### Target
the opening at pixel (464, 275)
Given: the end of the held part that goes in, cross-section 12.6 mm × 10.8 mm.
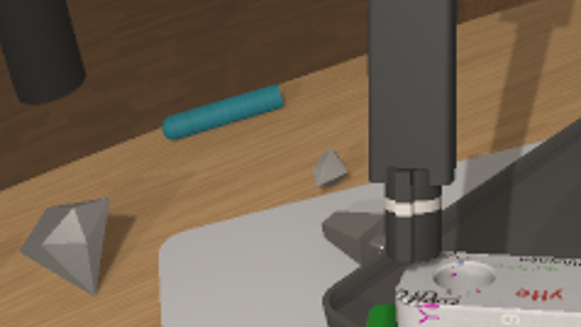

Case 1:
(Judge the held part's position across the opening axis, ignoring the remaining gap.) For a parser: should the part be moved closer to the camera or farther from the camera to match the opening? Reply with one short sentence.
It should be moved closer to the camera.
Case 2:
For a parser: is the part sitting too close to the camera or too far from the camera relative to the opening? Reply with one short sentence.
It is too far from the camera.
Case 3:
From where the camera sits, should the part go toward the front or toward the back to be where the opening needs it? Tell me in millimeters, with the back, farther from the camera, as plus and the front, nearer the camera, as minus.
-4.8 mm
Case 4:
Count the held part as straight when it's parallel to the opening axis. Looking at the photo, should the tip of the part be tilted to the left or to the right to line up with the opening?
To the right.
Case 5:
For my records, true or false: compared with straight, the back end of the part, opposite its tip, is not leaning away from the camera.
False
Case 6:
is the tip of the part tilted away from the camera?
no
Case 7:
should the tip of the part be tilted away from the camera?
yes
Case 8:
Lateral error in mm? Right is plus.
-9.5 mm
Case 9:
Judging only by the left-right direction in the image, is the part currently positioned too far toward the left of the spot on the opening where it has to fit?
Yes
